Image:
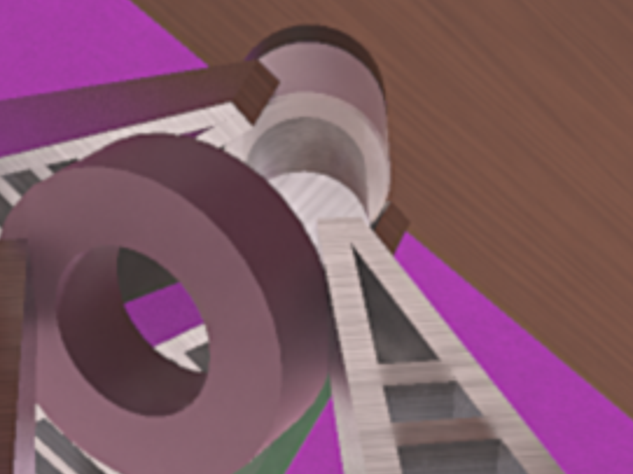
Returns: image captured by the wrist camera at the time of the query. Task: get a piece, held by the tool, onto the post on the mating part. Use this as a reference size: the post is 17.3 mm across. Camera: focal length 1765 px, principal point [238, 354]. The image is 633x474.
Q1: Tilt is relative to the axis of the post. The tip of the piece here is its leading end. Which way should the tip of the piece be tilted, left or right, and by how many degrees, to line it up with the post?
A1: Left, 28.2 degrees
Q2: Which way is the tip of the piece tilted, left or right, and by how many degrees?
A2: Right, 28.2 degrees
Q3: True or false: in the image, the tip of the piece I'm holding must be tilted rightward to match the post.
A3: False
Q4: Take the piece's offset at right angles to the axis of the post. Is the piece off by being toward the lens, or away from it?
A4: Toward the lens, 6.8 mm.
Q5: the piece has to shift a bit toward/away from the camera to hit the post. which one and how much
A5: away, 6.8 mm
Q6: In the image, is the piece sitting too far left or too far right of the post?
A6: Left
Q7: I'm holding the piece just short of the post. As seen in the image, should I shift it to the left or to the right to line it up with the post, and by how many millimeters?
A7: To the right, 12.3 mm
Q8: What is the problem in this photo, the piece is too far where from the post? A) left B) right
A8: A
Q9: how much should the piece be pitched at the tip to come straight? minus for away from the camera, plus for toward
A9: -7.0°
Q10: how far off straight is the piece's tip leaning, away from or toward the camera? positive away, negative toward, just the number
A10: -7.0°
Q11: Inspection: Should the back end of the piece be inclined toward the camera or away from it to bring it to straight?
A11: The back end should be inclined 7.0° toward the camera.
